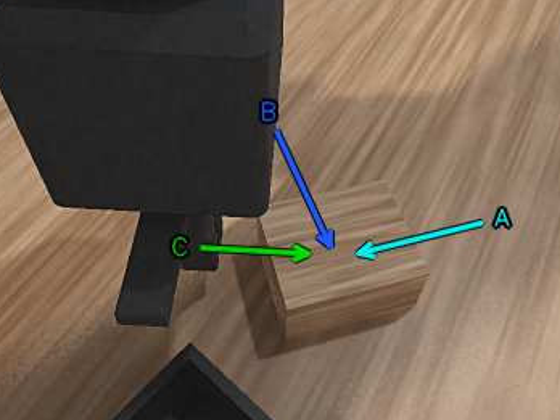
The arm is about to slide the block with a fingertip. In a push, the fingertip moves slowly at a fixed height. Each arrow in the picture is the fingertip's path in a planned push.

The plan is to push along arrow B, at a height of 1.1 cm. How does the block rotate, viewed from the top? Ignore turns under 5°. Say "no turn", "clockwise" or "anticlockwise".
no turn
